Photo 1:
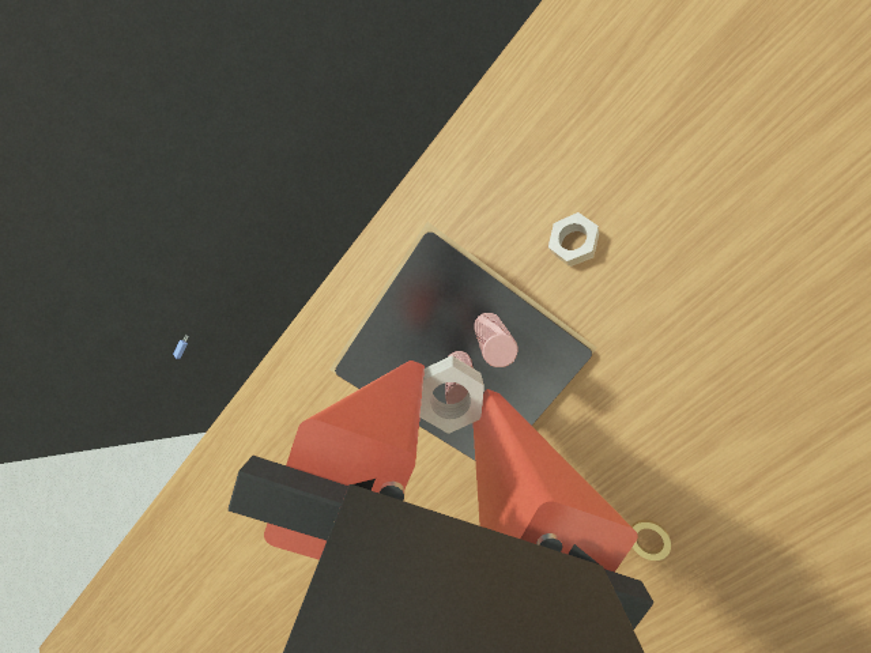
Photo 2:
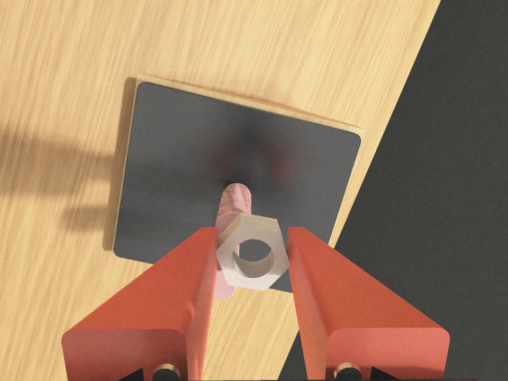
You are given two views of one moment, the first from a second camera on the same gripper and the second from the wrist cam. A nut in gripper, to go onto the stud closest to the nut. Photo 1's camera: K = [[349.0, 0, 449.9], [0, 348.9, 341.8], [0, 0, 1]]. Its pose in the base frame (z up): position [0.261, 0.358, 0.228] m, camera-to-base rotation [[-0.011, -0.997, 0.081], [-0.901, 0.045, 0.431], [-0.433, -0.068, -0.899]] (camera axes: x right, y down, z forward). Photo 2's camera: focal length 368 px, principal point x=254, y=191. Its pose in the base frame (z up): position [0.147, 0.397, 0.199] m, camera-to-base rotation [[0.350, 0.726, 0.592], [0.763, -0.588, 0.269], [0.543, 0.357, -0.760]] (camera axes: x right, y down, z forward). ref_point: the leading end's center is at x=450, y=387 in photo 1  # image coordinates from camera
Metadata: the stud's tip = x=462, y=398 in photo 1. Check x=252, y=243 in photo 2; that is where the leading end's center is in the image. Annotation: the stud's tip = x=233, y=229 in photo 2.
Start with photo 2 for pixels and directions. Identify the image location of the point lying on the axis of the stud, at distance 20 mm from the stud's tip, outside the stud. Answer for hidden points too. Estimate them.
x=230, y=249
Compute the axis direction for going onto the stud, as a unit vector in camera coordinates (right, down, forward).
[-0.01, -0.28, 0.96]
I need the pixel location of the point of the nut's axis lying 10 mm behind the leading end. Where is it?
x=252, y=254
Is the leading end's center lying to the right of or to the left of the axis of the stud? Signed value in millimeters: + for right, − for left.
+8.5
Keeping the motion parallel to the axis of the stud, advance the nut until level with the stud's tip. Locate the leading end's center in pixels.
x=252, y=239
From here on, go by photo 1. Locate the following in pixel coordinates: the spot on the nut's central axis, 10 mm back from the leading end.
x=450, y=397
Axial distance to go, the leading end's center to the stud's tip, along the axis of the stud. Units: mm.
4.3 mm
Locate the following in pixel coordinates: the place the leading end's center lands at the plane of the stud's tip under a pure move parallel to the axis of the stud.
x=449, y=383
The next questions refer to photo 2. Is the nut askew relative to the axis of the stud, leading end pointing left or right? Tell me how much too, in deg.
0 deg
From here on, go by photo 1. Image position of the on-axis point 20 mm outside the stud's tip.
x=465, y=420
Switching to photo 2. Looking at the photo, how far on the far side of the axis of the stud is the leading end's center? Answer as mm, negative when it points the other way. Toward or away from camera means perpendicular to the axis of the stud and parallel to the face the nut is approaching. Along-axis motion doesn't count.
+4.5
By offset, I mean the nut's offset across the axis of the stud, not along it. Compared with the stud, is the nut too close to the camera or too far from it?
Too far
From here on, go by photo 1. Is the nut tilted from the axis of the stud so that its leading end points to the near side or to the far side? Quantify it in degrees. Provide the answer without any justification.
0 deg
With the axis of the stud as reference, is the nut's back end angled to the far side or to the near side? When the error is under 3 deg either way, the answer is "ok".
ok
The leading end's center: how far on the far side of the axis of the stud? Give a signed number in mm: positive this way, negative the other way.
-8.1
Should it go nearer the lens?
No
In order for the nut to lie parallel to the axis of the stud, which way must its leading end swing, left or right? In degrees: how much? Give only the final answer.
0 deg
